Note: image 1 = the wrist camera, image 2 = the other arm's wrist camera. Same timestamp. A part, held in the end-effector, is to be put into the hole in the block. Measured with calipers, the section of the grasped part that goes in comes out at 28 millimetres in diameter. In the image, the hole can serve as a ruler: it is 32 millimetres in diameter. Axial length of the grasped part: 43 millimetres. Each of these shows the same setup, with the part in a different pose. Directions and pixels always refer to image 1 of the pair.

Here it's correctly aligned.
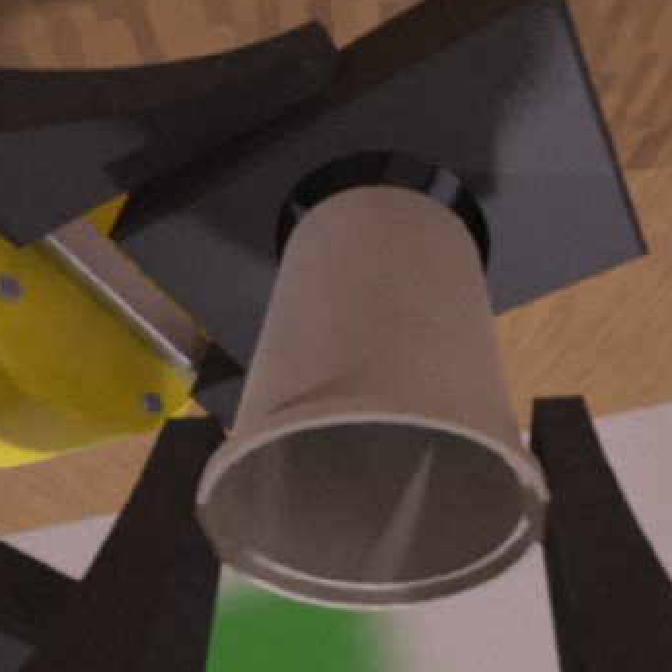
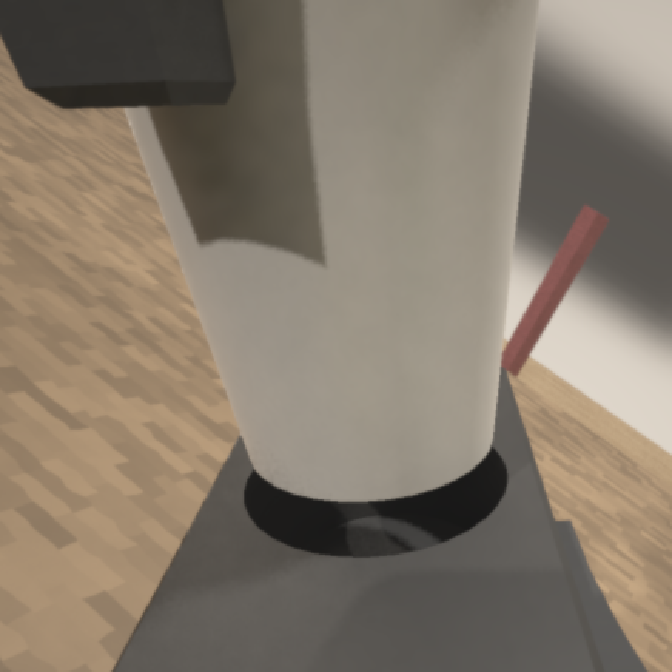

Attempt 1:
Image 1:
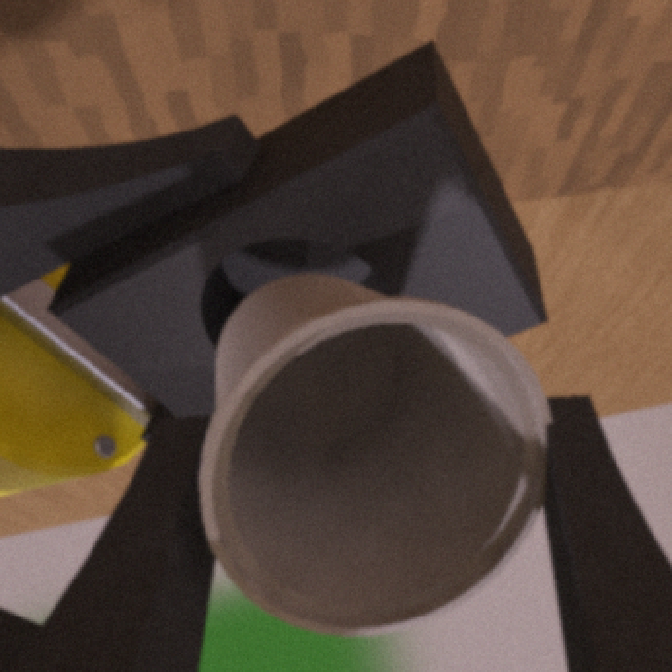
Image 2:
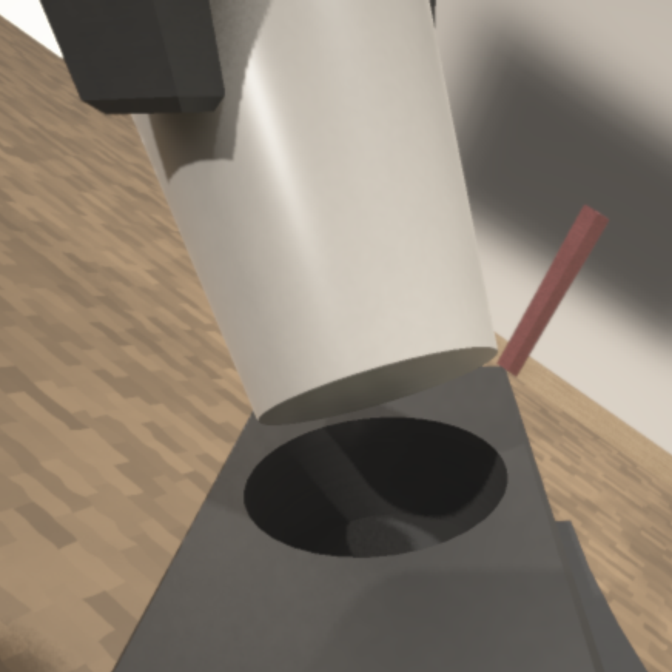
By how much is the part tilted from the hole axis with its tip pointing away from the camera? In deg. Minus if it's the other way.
30.4

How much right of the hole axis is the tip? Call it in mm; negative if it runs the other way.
2.3
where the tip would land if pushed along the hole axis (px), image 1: [316, 323]

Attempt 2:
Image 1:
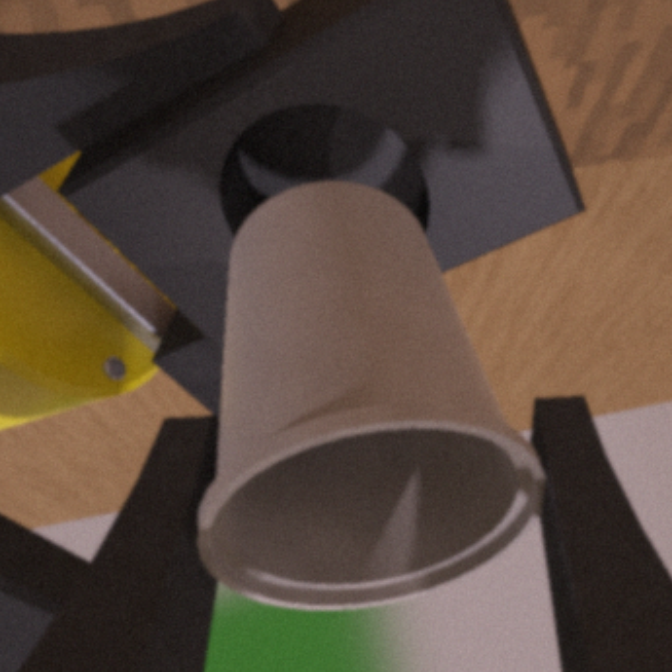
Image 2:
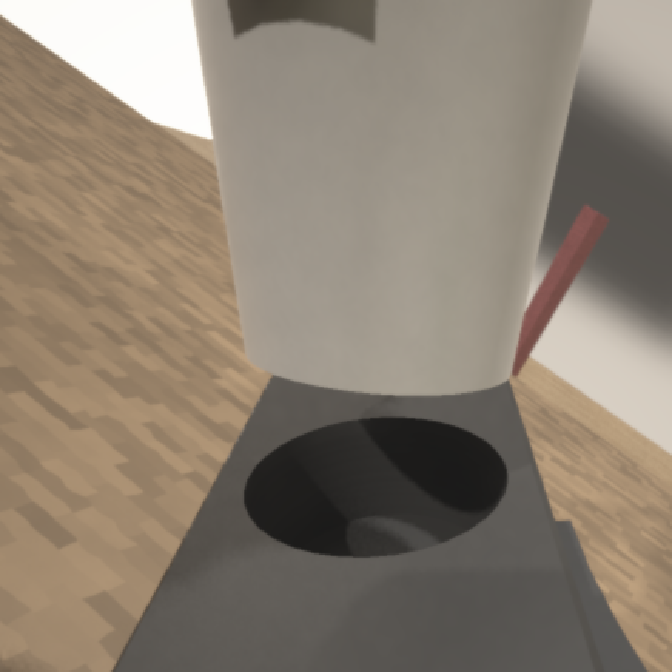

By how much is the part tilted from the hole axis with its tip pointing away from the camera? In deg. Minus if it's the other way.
-0.7

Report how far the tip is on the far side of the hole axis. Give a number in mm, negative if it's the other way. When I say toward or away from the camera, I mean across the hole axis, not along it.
0.9

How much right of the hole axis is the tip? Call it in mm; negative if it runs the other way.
1.9
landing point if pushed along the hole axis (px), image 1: [338, 215]

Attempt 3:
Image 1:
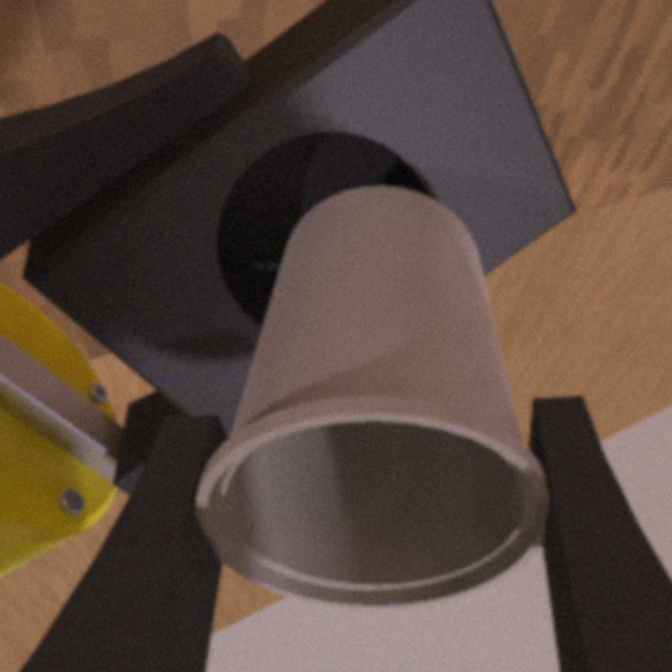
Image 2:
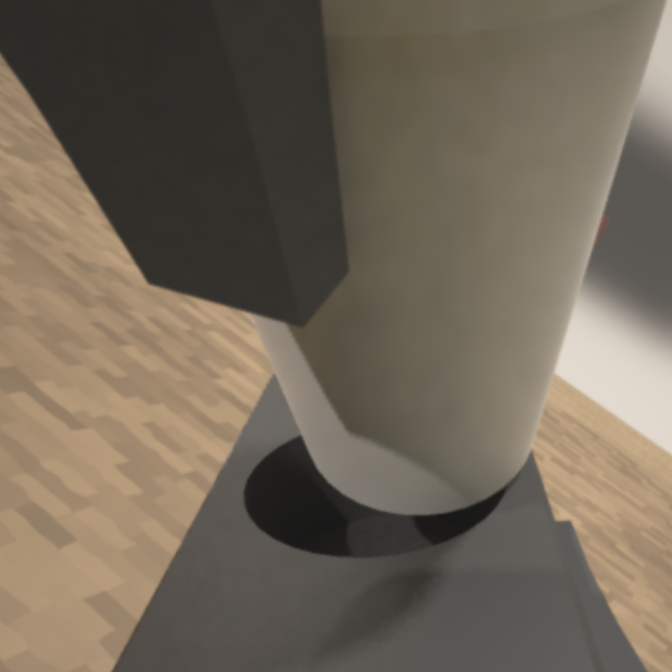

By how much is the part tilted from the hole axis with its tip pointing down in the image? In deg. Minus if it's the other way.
-10.0

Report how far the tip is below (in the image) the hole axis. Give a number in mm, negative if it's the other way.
3.0

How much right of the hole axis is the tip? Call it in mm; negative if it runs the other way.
6.1
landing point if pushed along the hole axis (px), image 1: [373, 260]
